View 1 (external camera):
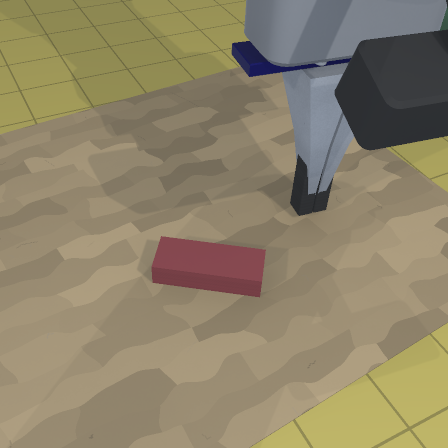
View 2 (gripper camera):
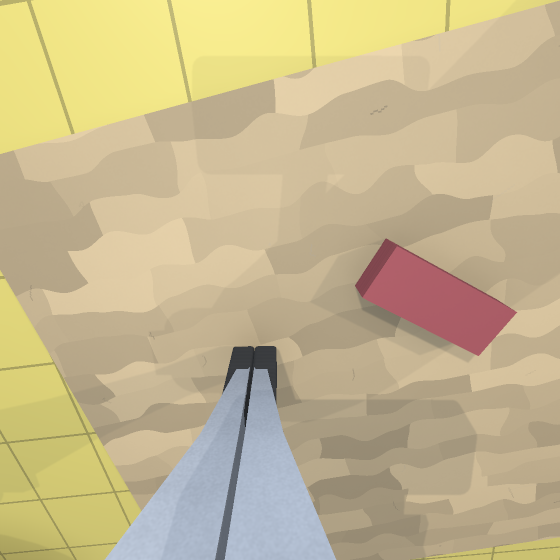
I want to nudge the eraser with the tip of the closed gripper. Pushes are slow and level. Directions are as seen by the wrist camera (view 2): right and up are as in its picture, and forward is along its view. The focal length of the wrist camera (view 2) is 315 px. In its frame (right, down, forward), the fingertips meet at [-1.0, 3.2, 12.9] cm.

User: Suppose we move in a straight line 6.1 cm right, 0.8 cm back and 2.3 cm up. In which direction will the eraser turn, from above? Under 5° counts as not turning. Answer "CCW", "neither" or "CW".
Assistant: CW
